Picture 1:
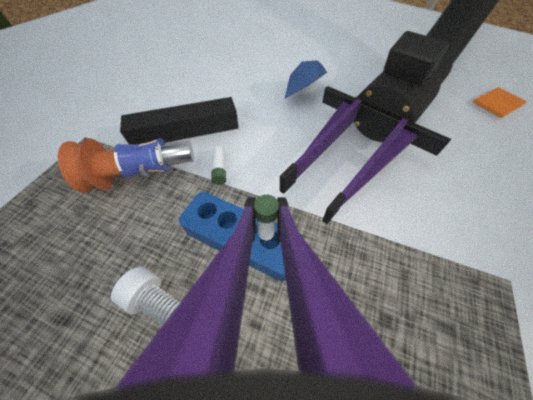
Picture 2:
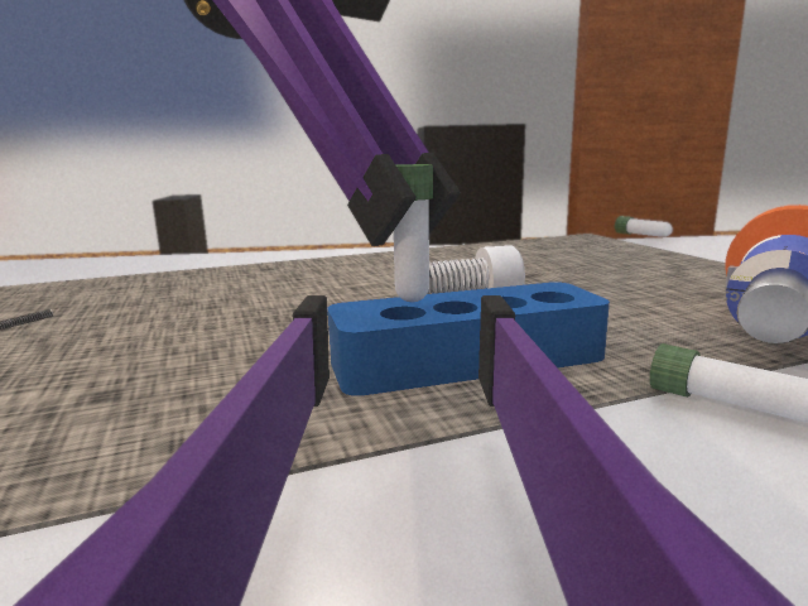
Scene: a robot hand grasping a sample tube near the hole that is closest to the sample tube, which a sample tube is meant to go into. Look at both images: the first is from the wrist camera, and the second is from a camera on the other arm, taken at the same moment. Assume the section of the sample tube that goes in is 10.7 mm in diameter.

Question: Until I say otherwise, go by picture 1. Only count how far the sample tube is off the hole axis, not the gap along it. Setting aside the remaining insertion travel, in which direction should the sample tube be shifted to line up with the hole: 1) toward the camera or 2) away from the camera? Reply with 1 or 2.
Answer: 1

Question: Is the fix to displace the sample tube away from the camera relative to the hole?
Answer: No

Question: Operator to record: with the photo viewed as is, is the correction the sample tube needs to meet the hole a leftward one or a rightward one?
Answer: Rightward

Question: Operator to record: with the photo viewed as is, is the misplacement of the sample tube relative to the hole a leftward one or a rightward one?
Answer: Leftward

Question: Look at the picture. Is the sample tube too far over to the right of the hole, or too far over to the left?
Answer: left
